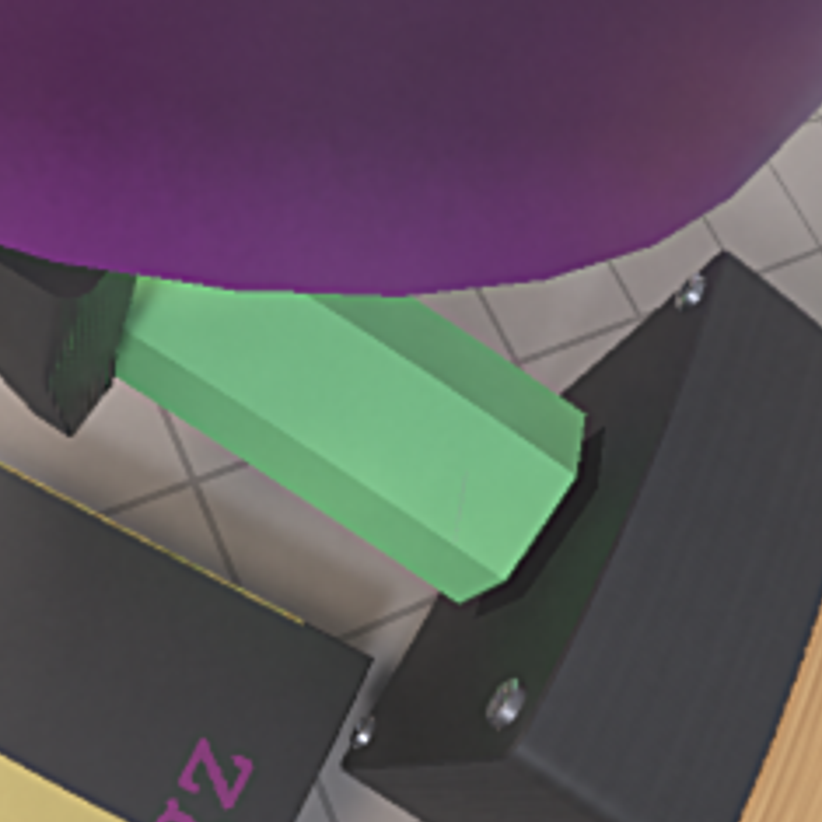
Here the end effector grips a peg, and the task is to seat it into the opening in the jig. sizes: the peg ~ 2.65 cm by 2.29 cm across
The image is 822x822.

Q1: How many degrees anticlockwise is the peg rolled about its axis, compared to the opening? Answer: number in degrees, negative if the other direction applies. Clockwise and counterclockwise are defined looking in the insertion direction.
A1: 0.0
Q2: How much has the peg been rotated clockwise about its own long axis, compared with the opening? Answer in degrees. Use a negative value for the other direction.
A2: 0.0
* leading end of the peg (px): [522, 510]
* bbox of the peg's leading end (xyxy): [461, 419, 584, 600]
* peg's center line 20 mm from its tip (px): [381, 414]
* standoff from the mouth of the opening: 2.8 mm
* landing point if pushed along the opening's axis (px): [541, 523]
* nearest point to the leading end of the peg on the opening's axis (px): [522, 510]
